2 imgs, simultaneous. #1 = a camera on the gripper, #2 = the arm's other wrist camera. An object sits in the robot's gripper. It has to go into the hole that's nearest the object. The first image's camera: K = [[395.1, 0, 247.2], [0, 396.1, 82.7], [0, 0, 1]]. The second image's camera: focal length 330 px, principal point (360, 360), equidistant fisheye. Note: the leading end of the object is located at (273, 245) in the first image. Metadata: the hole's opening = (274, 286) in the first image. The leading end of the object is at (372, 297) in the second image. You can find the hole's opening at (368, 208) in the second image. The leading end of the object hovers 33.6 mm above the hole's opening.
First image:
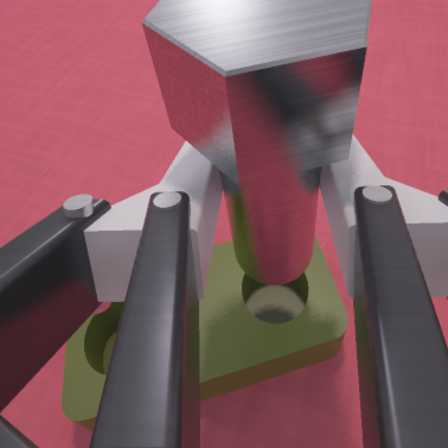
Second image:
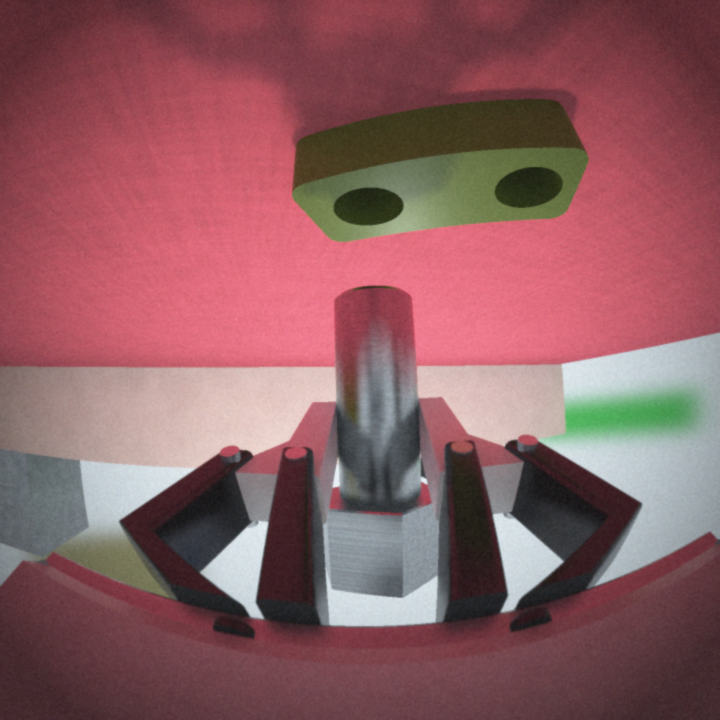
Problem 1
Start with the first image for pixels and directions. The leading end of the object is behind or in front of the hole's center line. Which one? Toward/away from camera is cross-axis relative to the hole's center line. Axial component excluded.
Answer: In front
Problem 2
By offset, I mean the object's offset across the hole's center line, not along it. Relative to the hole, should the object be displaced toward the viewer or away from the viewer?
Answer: Away from the viewer
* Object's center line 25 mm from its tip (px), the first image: (271, 200)
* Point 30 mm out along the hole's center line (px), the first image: (273, 247)
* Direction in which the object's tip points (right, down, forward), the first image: [0.06, 0.75, 0.66]
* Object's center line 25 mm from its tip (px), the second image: (376, 379)
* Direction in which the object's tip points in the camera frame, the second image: [-0.04, -0.99, 0.13]
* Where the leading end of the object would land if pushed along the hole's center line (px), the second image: (368, 206)
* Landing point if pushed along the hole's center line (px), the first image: (275, 290)
